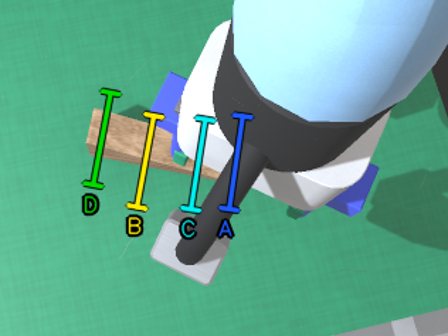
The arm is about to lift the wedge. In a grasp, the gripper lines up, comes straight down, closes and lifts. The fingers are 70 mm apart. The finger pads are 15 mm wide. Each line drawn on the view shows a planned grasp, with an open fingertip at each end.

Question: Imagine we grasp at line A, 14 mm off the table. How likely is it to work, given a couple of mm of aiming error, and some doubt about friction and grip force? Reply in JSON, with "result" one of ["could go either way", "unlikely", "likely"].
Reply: {"result": "unlikely"}
